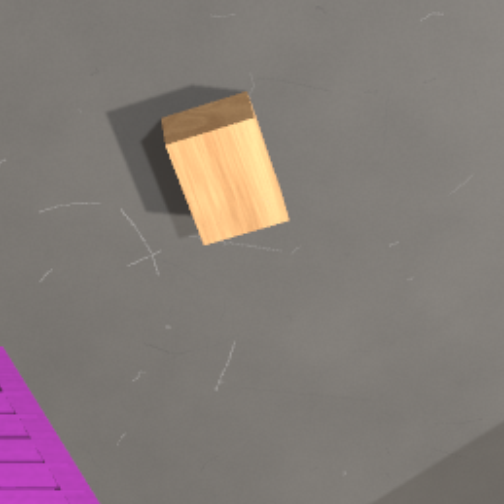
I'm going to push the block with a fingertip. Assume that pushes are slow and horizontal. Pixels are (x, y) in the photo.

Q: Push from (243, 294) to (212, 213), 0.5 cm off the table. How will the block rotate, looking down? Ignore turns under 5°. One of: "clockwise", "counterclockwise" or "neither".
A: clockwise
